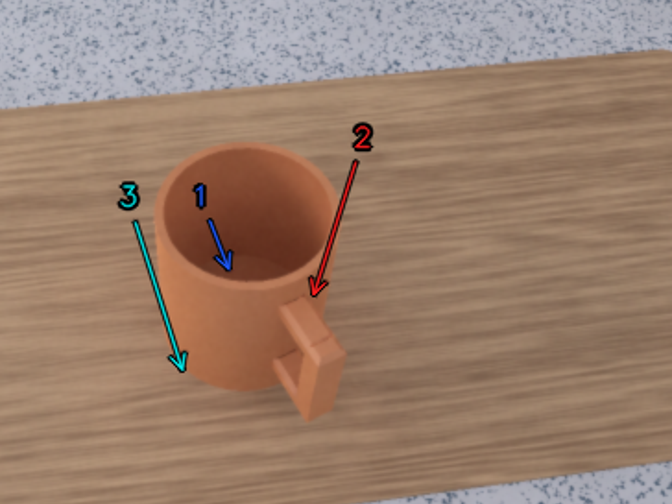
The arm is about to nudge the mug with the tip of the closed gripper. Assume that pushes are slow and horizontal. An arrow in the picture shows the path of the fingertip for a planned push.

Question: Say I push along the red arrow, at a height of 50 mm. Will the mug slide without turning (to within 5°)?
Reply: No
